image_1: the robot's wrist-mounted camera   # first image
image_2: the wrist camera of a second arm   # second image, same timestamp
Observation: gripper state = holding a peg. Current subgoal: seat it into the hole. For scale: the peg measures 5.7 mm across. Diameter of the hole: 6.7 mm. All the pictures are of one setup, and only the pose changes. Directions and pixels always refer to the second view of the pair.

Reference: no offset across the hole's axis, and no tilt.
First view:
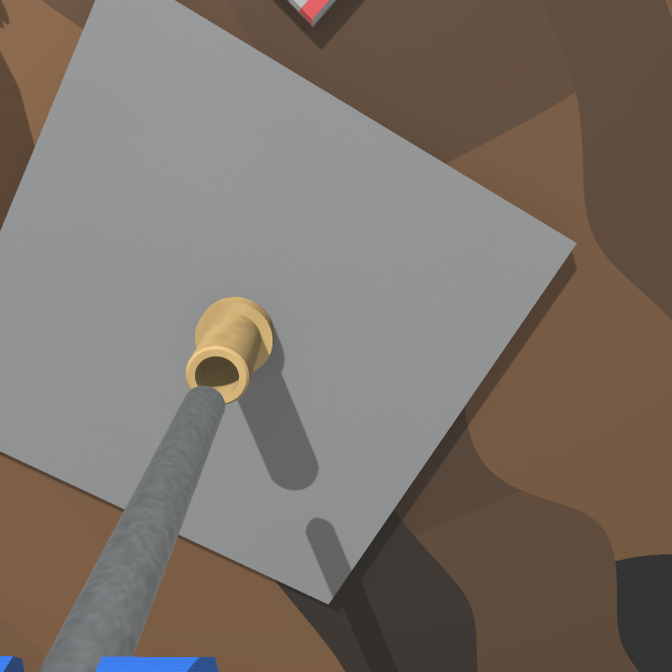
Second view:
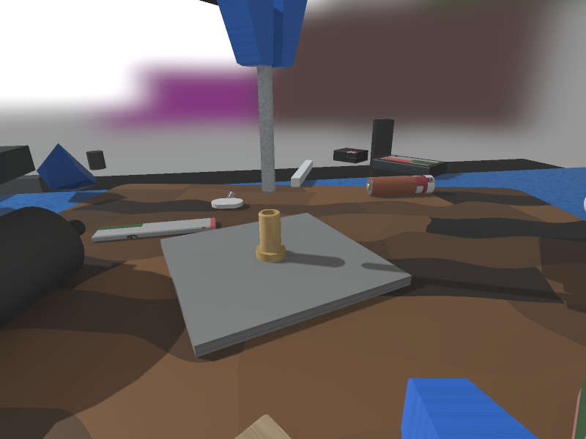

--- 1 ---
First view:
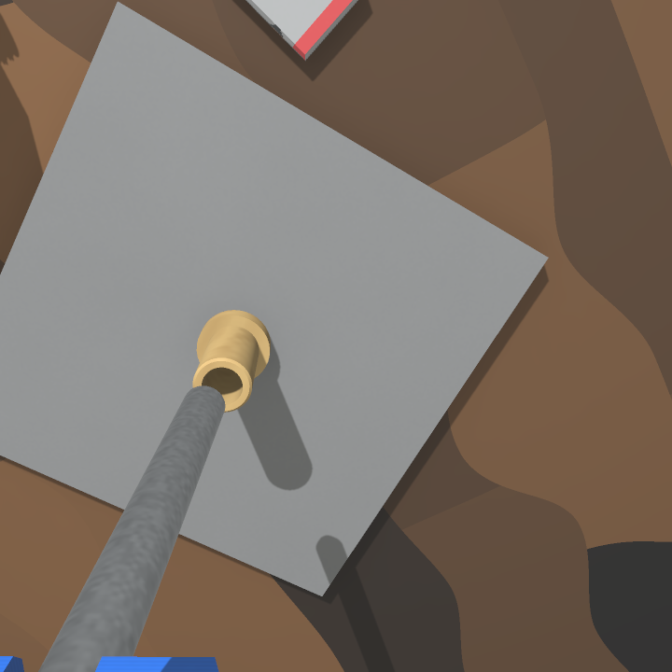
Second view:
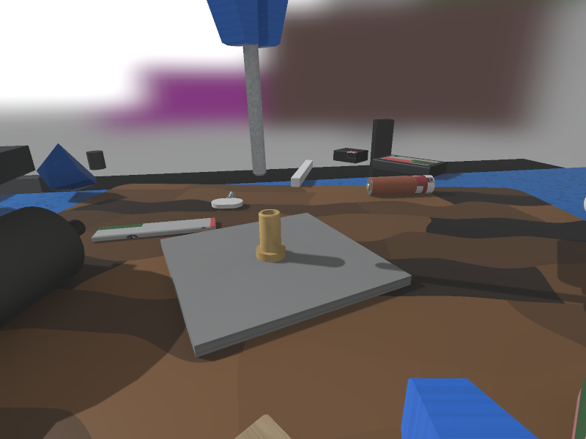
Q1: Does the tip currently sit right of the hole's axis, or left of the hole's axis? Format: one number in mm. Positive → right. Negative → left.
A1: -4

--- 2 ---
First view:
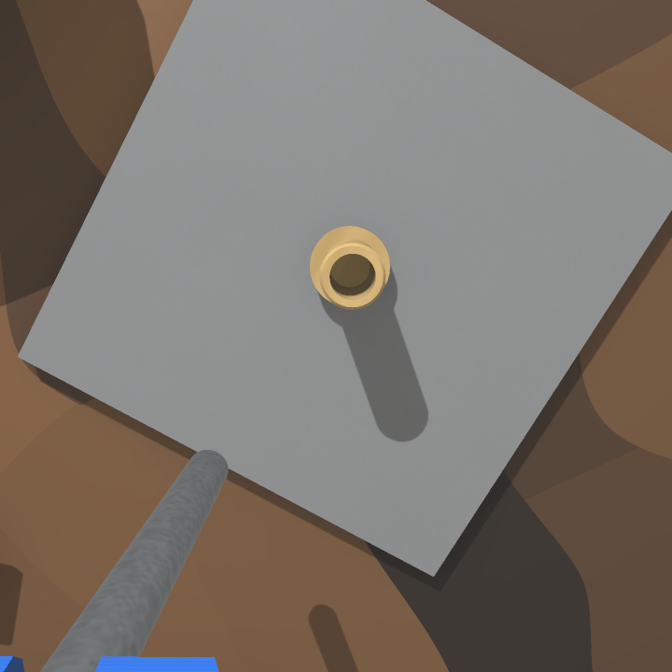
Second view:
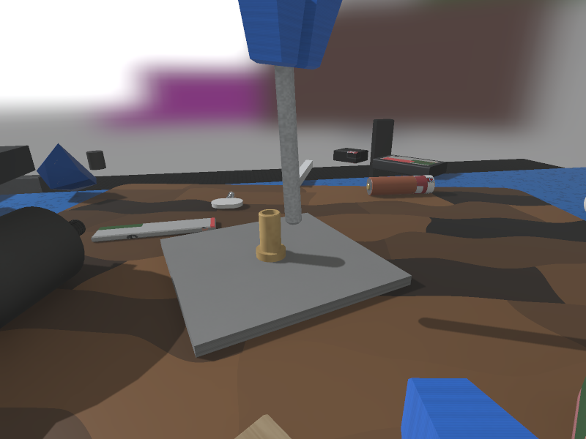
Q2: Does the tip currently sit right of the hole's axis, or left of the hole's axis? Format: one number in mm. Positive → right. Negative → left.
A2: 9

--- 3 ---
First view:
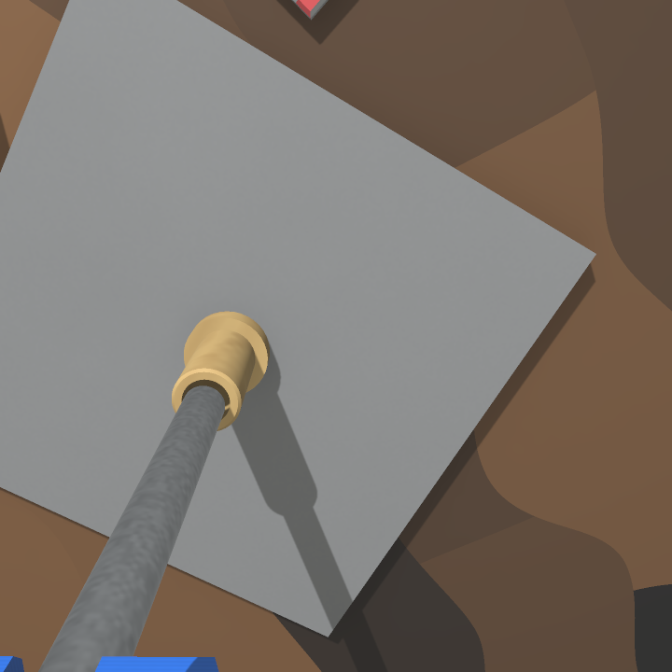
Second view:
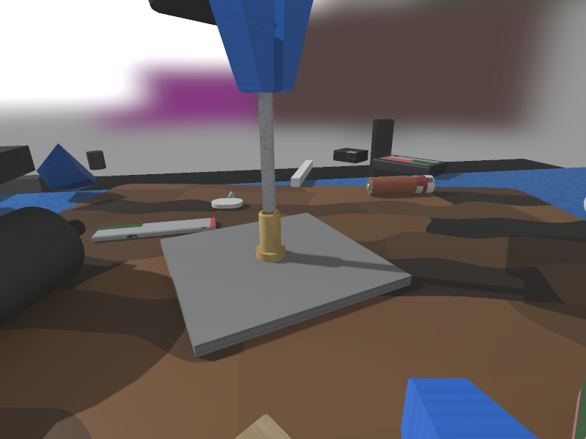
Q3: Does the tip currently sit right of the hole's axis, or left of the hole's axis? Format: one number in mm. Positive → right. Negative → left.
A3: 0
